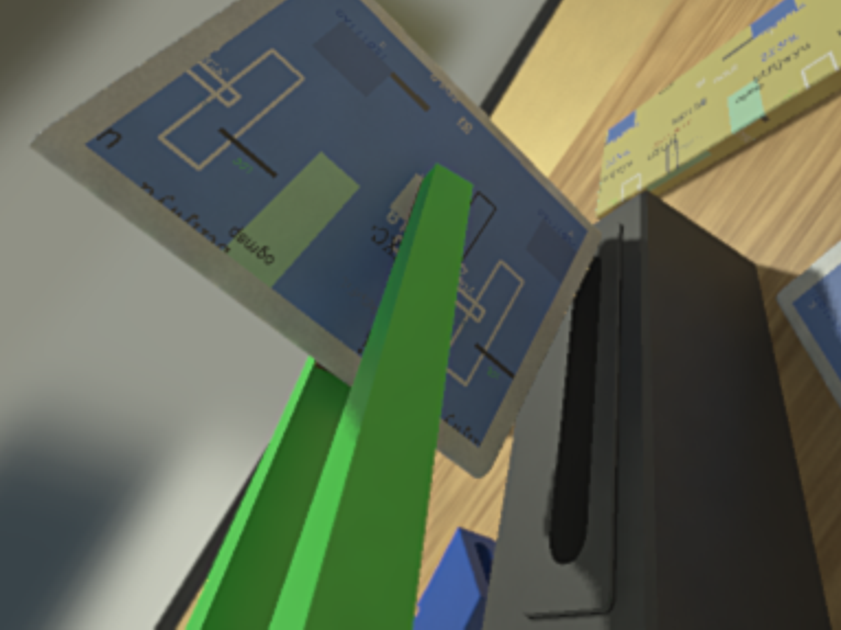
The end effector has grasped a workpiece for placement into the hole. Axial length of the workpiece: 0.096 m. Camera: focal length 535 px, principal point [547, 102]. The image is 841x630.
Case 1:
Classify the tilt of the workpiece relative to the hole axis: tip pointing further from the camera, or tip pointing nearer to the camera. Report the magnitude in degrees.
further, 4 degrees
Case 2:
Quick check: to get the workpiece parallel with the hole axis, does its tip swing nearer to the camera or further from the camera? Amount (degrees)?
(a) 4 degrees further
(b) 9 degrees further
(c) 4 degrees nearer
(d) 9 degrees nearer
c
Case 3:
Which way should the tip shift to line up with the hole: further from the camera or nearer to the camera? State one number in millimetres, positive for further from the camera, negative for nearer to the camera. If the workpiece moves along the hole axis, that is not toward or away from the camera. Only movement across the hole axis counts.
-7.1
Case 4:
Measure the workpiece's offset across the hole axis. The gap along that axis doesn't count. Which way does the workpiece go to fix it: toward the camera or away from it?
Toward the camera, 7.1 mm.
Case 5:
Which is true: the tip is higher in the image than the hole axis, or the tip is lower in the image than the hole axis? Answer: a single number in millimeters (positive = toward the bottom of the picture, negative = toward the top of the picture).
-4.5
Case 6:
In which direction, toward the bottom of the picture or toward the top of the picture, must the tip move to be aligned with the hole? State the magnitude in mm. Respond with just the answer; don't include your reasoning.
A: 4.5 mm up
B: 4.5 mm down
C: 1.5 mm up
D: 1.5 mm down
B
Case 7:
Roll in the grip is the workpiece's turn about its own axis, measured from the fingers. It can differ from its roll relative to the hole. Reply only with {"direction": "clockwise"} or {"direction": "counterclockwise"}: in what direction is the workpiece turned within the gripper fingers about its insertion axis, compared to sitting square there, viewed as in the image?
{"direction": "clockwise"}
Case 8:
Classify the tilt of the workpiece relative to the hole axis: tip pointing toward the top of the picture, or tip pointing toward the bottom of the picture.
down
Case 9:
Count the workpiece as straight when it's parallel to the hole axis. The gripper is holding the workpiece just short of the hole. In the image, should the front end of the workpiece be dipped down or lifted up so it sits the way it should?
up
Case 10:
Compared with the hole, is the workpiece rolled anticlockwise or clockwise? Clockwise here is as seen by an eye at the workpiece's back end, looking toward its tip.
clockwise
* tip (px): [544, 337]
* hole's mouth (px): [579, 379]
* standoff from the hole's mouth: 8.2 mm
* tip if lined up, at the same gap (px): [550, 364]
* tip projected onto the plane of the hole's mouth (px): [571, 351]
